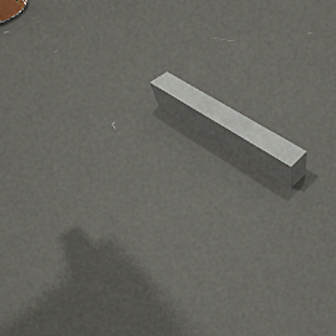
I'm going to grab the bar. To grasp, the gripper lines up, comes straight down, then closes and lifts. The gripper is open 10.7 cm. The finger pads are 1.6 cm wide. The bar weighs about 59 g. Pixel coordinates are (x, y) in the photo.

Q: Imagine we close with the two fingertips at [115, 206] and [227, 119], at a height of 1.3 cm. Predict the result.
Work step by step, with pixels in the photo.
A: Way in: a finger hits the bar at [218, 105].
Answer: A finger hits the bar on the way in.
